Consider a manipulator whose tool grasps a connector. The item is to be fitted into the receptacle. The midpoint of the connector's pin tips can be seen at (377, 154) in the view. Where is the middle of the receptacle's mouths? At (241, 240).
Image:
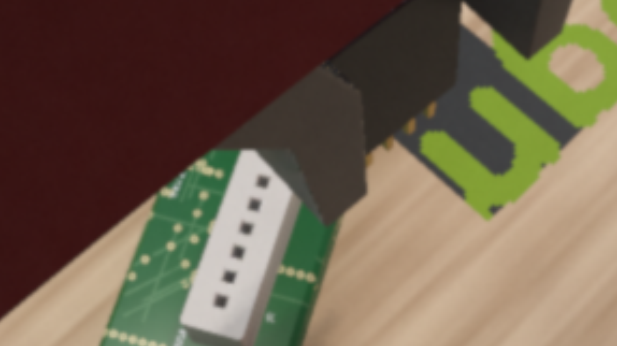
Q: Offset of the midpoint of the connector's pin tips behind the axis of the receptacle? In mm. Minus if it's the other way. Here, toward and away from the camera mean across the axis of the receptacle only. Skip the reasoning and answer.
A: 5.1
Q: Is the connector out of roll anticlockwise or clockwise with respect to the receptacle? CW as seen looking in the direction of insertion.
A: Clockwise
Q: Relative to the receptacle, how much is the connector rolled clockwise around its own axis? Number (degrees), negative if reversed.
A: 33
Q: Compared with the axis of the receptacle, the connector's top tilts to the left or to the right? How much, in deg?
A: Left, 1°
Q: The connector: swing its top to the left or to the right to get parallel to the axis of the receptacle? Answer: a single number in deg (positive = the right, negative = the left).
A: 1
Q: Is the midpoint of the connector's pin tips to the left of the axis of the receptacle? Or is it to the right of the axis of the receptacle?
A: Right
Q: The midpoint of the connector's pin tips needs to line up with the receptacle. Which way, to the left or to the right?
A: Left
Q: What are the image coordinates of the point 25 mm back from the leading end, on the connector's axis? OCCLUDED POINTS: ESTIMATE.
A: (371, 45)
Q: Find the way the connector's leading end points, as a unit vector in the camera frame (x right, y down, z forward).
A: [0.03, 0.43, 0.90]
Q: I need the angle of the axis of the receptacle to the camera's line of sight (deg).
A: 24°
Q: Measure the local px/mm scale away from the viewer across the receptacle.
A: 7.1
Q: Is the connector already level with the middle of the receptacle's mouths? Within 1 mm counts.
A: No
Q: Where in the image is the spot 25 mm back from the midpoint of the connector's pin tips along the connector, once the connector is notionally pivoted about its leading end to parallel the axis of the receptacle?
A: (376, 45)
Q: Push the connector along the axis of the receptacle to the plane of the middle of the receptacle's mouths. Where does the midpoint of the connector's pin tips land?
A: (377, 184)
